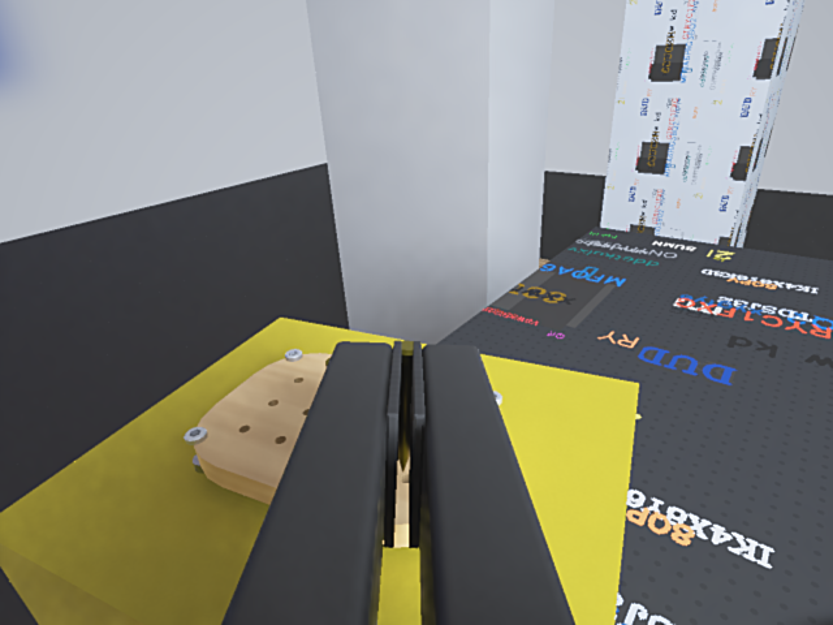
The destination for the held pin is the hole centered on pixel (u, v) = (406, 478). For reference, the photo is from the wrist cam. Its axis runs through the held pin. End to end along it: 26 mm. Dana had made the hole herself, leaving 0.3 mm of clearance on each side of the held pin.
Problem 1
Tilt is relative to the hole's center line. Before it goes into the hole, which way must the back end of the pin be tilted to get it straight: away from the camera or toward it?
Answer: The back end must be tilted 10° toward the camera.
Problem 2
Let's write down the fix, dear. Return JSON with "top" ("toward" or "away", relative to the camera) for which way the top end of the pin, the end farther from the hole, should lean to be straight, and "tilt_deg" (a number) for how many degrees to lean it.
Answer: {"top": "toward", "tilt_deg": 10}
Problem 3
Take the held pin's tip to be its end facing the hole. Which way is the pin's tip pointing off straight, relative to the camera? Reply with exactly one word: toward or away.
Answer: toward
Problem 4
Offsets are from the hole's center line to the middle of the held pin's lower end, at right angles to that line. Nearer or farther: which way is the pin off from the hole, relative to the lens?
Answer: Nearer
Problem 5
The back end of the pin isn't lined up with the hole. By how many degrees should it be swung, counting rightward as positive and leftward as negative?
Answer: -6°
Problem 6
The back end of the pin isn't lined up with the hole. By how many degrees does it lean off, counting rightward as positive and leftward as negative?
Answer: +6°
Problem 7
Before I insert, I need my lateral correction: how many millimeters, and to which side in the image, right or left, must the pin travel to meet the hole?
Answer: 1 mm, right
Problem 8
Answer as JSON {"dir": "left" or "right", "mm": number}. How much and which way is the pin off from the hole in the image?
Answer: {"dir": "left", "mm": 1}
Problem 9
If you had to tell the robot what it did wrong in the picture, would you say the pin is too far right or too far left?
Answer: I'd say it's too far left.
